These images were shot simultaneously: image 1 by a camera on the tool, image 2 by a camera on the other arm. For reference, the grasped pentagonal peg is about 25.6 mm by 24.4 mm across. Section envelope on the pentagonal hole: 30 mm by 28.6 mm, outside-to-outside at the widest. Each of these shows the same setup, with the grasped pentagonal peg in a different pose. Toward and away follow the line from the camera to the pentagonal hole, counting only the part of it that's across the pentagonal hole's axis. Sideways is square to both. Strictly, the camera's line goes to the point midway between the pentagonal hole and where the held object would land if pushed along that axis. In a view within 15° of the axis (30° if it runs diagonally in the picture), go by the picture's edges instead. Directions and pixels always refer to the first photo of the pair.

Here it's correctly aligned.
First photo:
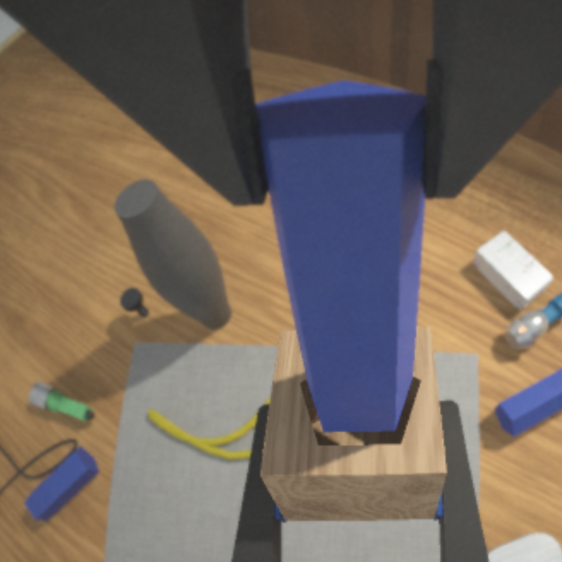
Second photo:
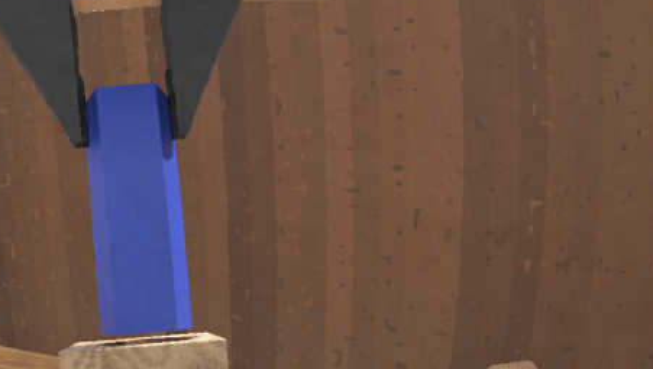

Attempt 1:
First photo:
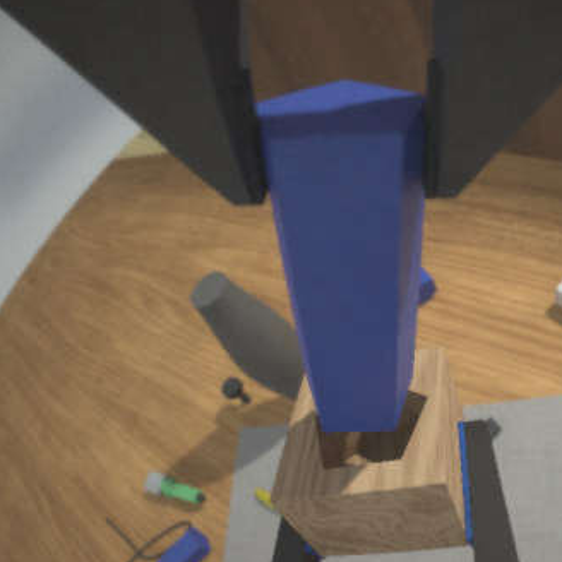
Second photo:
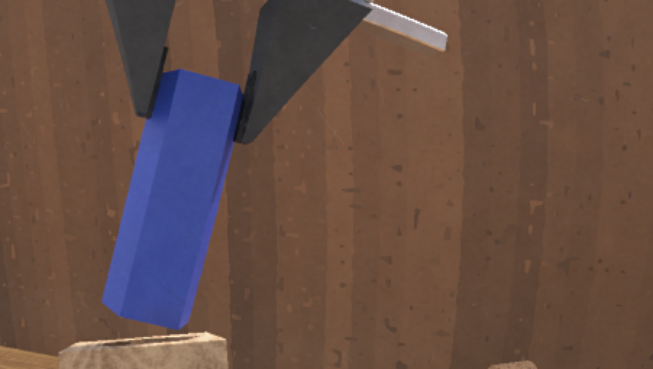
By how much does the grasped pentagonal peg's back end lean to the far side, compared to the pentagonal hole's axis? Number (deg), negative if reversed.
-17

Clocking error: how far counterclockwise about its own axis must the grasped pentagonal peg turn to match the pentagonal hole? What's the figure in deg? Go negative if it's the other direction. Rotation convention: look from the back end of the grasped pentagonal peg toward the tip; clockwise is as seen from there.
-4
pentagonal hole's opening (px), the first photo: (367, 421)
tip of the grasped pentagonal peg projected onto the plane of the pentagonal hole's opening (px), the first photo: (369, 411)

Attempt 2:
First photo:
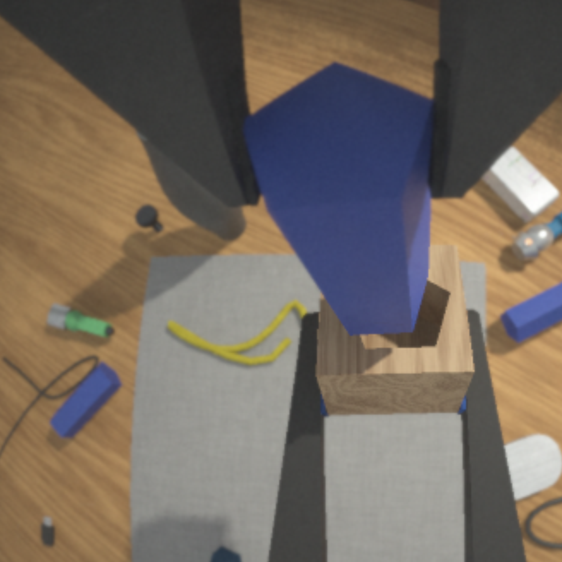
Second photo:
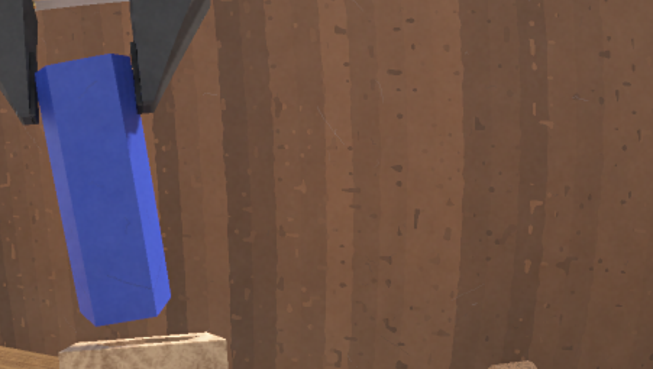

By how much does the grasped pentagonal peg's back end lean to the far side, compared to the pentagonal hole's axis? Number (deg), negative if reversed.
-17

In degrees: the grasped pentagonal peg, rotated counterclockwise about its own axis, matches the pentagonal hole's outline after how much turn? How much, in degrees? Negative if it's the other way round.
0
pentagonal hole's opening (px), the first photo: (398, 307)
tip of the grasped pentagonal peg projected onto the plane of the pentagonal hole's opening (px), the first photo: (379, 312)

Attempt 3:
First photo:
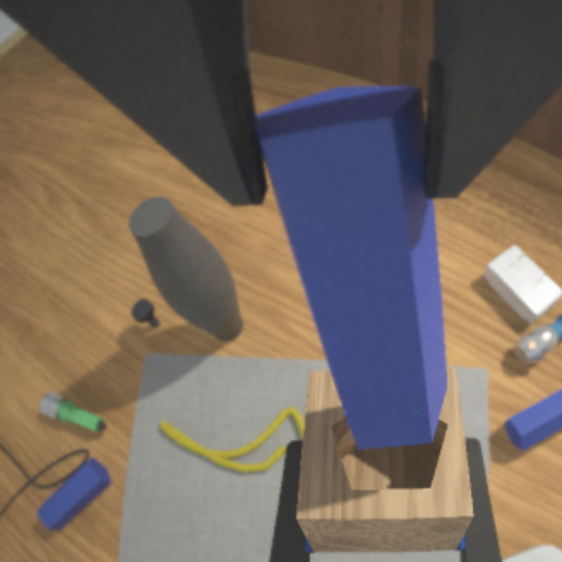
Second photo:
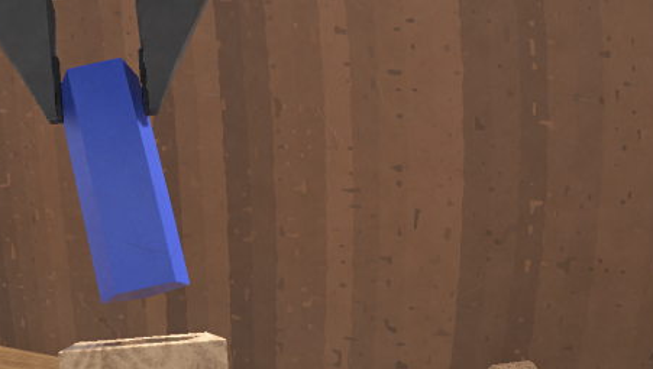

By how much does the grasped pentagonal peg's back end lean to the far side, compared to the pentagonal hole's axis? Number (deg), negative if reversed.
5

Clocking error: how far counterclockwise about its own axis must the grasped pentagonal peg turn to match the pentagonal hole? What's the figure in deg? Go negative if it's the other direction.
0
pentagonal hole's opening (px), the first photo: (390, 442)
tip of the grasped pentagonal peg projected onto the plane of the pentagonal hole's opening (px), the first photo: (392, 435)

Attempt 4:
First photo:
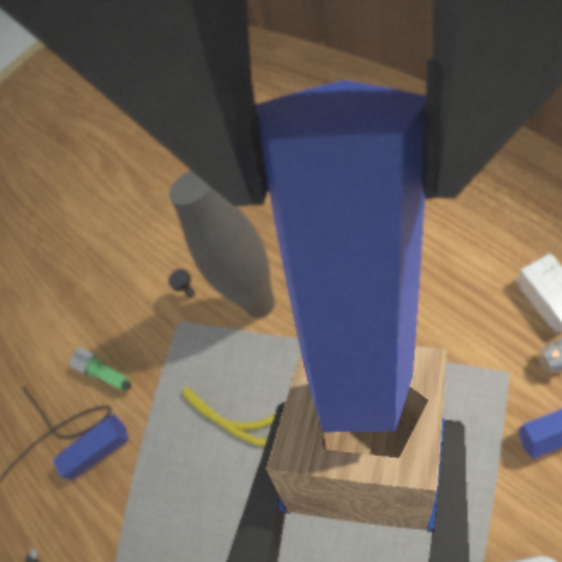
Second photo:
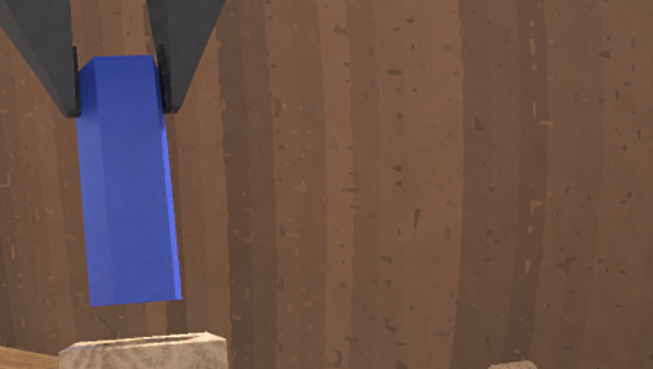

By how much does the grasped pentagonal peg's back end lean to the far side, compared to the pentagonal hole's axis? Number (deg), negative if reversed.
0

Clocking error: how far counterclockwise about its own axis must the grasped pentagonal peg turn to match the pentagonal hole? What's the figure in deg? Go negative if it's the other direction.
-9
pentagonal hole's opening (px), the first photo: (368, 409)
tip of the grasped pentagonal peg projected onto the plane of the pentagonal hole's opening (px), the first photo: (361, 415)
